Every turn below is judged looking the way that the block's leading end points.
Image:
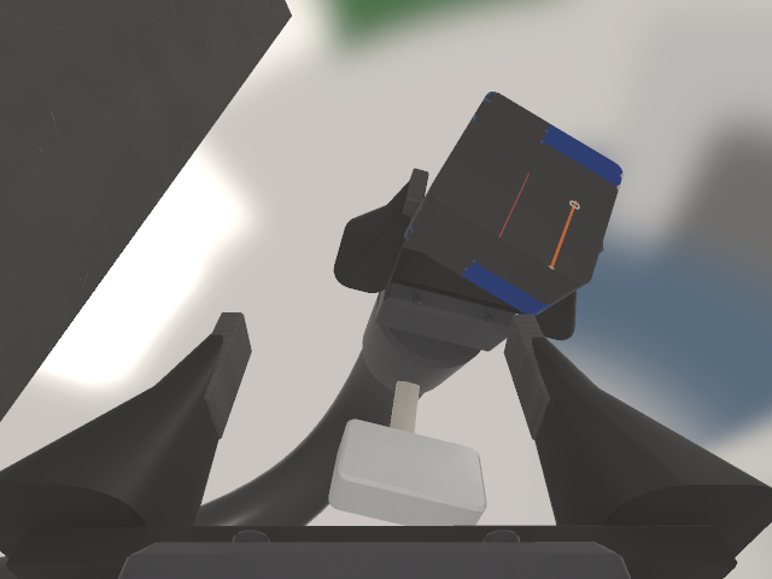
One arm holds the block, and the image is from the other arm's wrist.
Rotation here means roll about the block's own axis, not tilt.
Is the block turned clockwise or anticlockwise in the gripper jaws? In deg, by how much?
16° anticlockwise

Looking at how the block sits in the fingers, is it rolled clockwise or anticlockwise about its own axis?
Anticlockwise
